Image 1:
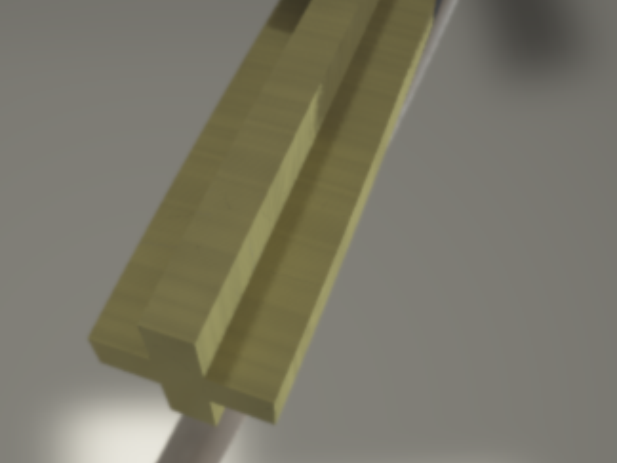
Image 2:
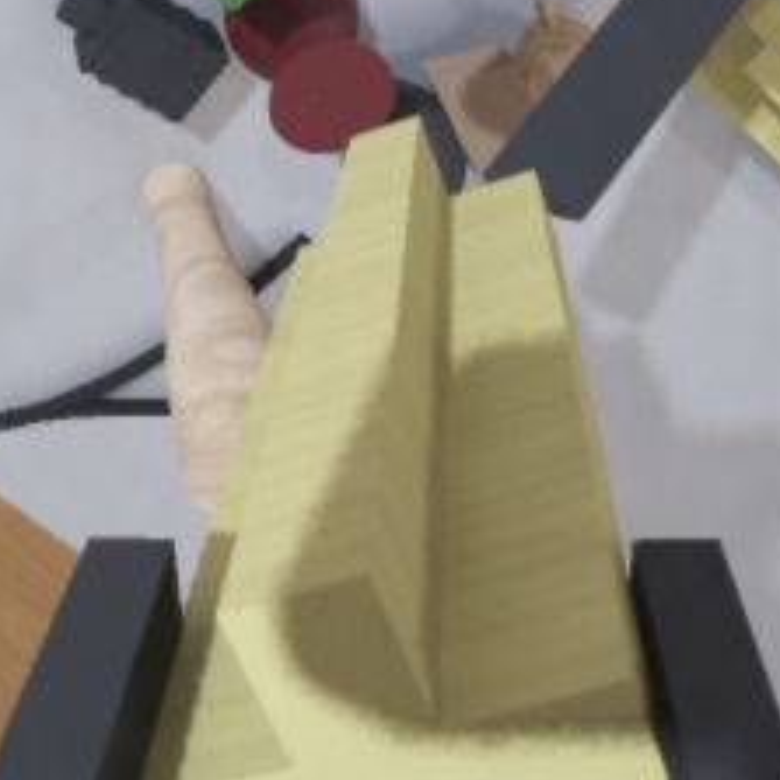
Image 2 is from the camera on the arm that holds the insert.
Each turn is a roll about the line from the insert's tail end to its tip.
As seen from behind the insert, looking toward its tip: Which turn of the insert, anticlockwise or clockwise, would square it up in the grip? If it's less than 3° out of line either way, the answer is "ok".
Clockwise
